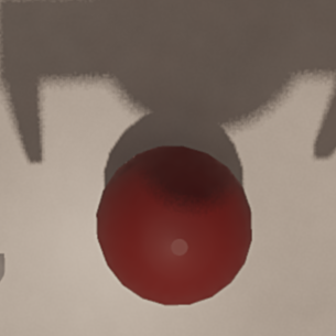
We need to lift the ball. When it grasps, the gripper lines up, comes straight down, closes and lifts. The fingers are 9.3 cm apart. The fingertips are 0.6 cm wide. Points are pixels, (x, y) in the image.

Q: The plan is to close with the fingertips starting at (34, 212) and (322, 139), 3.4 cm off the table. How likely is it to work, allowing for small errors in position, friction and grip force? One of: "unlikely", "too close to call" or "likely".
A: unlikely
